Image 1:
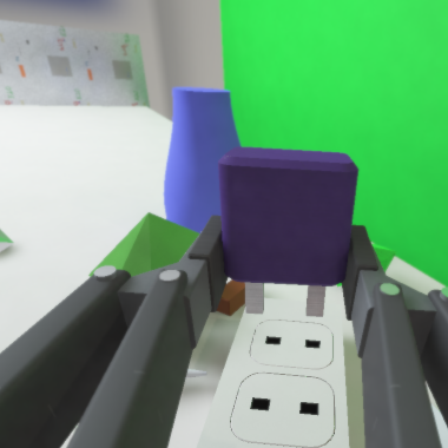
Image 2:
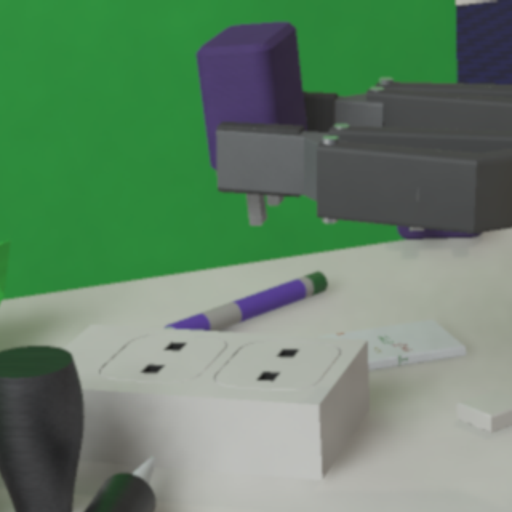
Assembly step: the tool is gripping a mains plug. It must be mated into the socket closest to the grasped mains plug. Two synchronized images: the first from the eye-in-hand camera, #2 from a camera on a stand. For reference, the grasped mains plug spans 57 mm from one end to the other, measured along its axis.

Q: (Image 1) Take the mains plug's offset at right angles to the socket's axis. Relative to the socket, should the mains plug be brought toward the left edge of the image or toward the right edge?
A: It should be brought toward the right edge.
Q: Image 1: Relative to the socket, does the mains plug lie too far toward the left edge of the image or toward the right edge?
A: It lies too far toward the left edge.
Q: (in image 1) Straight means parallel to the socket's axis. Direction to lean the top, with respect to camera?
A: Toward the camera.
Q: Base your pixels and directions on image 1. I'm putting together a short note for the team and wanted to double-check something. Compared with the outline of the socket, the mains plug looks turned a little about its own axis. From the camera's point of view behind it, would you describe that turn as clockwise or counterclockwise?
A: Counterclockwise
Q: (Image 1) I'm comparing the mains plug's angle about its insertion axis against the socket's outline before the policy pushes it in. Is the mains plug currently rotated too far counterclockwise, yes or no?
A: Yes.
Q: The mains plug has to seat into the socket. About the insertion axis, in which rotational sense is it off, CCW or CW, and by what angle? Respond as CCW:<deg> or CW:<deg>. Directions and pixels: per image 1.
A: CCW:2.8
